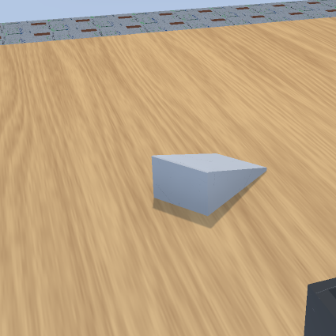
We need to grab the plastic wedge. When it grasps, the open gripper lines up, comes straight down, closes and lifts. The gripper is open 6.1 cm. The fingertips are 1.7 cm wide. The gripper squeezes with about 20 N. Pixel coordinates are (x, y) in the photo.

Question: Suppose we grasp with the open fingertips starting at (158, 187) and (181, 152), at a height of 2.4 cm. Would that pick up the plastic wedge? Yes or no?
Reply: No
